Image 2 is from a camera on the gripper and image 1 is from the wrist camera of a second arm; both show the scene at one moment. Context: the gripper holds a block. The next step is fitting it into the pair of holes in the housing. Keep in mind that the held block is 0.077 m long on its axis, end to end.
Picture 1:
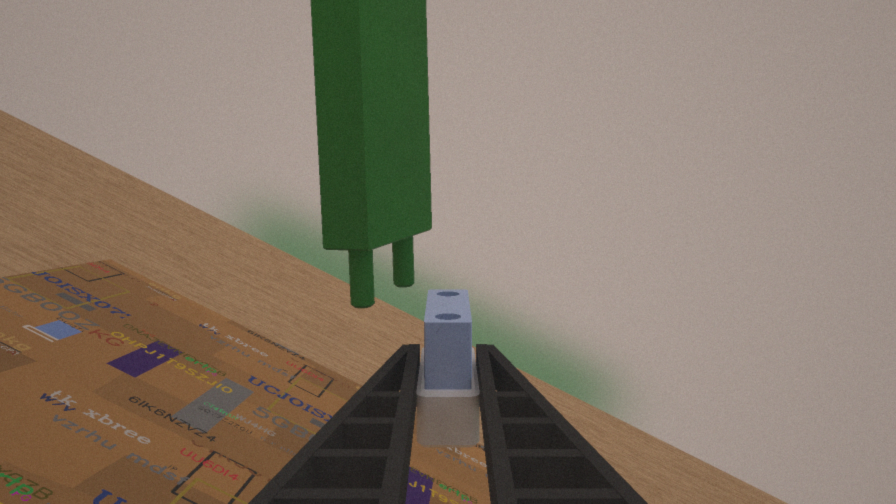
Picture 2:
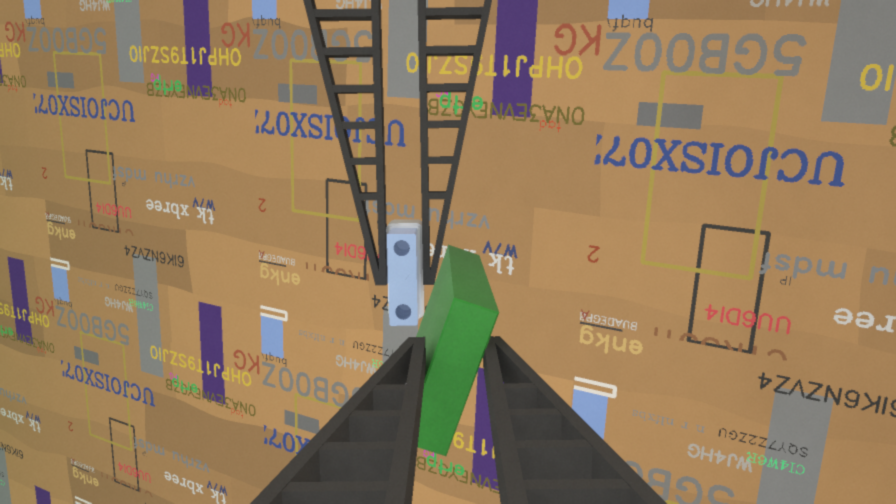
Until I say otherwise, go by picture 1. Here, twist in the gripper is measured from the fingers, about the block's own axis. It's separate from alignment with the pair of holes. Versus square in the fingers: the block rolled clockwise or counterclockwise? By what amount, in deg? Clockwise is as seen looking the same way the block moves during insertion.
20 degrees clockwise
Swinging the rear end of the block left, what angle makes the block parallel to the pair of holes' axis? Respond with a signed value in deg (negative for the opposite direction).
-1
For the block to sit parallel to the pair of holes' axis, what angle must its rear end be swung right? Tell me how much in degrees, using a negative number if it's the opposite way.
+1
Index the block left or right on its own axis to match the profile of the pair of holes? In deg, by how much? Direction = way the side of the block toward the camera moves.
20 degrees right
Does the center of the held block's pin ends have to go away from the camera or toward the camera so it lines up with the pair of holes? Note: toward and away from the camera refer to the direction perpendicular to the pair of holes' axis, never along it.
Toward
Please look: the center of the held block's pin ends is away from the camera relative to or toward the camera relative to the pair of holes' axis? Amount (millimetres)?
4 mm away
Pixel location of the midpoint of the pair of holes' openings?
(448,304)
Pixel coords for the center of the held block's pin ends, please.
(384,295)
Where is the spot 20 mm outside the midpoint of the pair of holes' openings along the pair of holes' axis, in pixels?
(448,206)
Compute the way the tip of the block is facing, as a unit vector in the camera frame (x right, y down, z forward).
[0.02, 0.99, 0.15]
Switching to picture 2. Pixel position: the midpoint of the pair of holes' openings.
(402,280)
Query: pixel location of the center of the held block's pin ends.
(445,291)
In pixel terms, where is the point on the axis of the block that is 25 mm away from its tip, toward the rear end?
(446,312)
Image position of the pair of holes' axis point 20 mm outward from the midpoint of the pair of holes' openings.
(397,295)
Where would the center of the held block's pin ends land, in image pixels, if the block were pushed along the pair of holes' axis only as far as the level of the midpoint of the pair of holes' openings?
(445,290)
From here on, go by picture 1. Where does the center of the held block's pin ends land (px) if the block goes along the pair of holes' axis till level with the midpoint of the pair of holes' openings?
(384,300)
